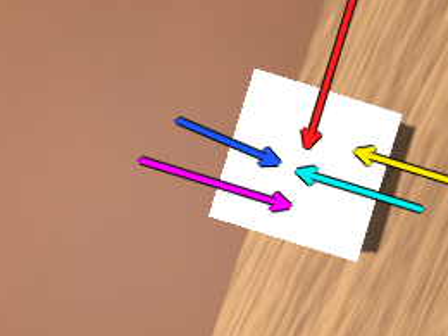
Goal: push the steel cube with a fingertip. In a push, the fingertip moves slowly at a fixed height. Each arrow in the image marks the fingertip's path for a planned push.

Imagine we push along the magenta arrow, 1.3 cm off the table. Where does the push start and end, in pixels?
From (141, 160) to (287, 205)

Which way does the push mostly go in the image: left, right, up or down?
right

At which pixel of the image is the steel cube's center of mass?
(301, 169)

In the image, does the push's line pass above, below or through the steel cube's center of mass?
Below it

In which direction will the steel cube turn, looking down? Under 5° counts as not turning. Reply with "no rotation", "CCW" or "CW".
CCW
